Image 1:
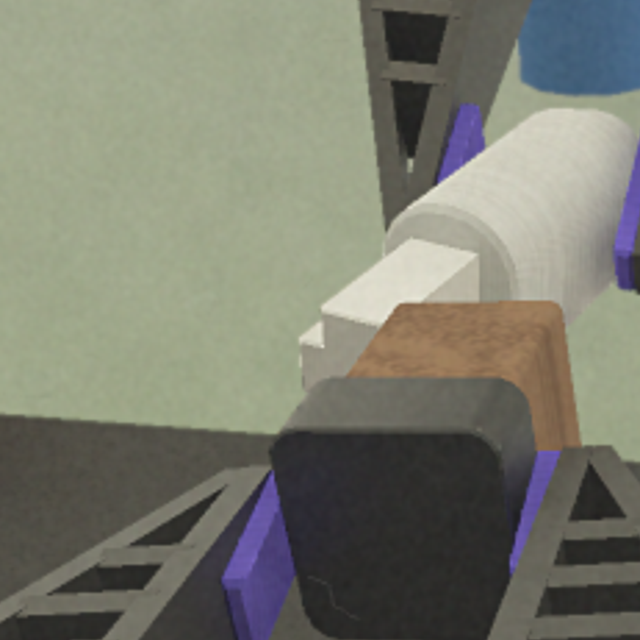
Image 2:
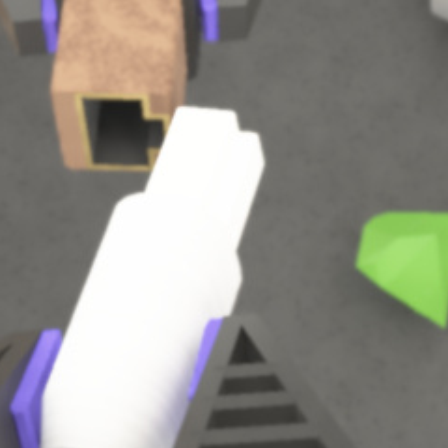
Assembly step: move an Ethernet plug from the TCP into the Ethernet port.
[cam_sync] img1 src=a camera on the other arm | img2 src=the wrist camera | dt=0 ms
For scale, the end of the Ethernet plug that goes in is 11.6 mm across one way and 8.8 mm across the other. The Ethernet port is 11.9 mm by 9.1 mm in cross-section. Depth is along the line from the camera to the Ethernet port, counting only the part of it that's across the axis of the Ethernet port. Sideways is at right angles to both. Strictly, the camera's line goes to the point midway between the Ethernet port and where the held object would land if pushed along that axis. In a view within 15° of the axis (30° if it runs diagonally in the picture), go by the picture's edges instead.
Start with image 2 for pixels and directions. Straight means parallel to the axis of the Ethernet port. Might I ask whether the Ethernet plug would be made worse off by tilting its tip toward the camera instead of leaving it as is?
Yes

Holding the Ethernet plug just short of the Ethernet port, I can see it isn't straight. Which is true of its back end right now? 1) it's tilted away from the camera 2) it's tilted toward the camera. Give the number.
1

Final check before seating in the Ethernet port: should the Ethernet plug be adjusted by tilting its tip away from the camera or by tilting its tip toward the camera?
It should be adjusted by tilting its tip 2° away from the camera.

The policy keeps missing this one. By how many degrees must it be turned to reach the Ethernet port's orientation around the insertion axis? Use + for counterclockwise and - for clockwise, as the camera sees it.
-9°

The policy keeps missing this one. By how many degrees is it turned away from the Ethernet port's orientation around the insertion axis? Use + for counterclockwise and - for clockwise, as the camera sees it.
9°

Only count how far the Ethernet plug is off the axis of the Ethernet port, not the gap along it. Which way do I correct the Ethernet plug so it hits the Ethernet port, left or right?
left

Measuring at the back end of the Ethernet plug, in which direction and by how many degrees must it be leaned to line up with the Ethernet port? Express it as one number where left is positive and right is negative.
-13°

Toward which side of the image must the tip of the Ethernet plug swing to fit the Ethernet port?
Left
